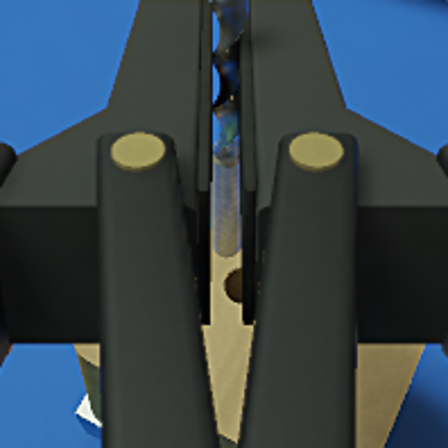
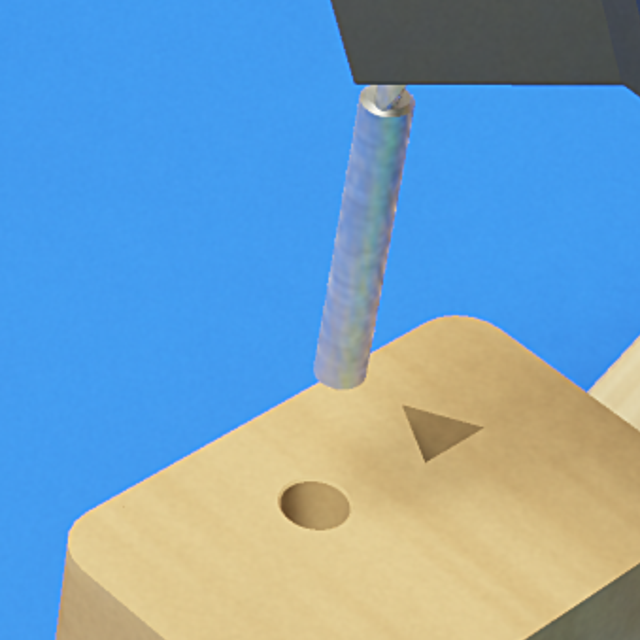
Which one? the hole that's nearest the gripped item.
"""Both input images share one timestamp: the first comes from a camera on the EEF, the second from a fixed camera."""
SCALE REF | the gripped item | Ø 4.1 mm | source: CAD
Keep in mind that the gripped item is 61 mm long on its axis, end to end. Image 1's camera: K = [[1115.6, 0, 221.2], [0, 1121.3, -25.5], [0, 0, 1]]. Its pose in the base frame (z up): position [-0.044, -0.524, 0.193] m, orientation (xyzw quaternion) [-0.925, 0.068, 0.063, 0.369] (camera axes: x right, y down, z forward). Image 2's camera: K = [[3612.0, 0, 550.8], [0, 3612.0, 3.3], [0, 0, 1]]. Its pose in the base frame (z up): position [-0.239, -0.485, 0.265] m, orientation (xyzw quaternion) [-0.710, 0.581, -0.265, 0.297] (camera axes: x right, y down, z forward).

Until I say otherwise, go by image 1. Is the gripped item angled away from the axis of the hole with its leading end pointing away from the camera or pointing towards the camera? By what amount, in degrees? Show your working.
Leading end at (226, 245)
50 mm back along its center line: (228, 46)
If it were straight, that would be at (234, 47)
The difference has a component of 0.2 px towards the camera
At about 7.83 px/mm, that's 0.2 / 7.83 = 0.0 mm
Its back end leans asin(0.0 / 50) = 0° that way
Answer: 0 degrees
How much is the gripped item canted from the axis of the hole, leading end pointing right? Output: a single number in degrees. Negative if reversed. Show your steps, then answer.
Leading end at (226, 245)
50 mm back along its center line: (228, 46)
If it were straight, that would be at (234, 47)
The difference has a component of 6.0 px left
At about 9.38 px/mm, that's 6.0 / 9.38 = 0.6 mm
Its back end leans asin(0.6 / 50) = 1° that way, so its leading end points right
Answer: 1
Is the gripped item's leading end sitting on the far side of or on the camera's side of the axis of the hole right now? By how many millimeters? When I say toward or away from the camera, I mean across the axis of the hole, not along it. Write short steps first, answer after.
Image 1: leading end at (226, 245), hole at (243, 285)
Image 2: leading end at (339, 375), hole at (315, 503)
Let g be the gap along the axis, d the offset away from image 1's camera, and s the offset to the right in image 1
s ≈ -2.7 mm
In image 1 it looks 5.3 mm out along the axis: 0.38 g + 0.93 d + 0.02 s = 5.3
In image 2 it looks 9.9 mm out along the axis: 0.74 g + 0.17 d + 0.65 s = 9.9
Solving: g = 15.9 mm, d = -0.7 mm
Answer: camera's side, 0.7 mm
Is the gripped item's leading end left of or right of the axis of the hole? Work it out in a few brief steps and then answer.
Leading end at (226, 245), hole at (243, 285)
Gap along the axis ≈ 16.0 mm
Pushed straight in, it lands at (225, 289)
Its miss has a component of 17.9 px left
Scale that way ≈ 6.51 px/mm
Offset = 17.9 / 6.51 = 2.7 mm
Answer: left
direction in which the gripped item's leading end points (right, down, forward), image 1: [0.00, 0.61, 0.79]
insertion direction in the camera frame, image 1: [-0.01, 0.61, 0.79]
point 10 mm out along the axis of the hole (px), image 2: (332, 410)
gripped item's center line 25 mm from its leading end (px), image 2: (383, 120)
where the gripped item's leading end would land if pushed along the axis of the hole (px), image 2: (312, 527)
